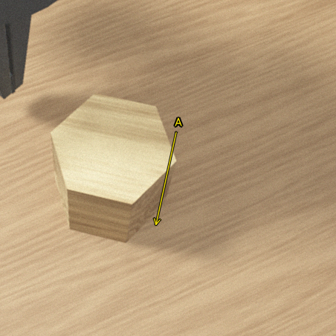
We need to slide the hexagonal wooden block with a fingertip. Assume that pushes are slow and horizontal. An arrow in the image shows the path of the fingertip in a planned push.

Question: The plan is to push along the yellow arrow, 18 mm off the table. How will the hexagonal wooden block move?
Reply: It slides, and turns clockwise by about 25° (seen from above).
